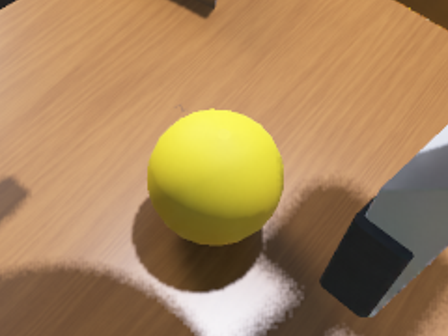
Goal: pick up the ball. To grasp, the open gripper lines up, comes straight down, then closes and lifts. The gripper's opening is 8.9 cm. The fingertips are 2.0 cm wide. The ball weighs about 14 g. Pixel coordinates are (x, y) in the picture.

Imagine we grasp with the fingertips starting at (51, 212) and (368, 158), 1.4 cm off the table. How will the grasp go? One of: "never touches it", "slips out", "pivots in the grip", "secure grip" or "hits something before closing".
secure grip
